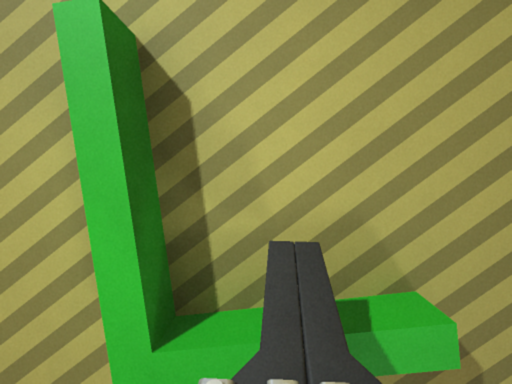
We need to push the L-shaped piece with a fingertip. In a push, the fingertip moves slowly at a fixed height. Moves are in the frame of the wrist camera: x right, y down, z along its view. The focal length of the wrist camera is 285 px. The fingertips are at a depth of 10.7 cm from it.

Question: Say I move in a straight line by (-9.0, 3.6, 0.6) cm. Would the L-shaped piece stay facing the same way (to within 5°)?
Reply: No.
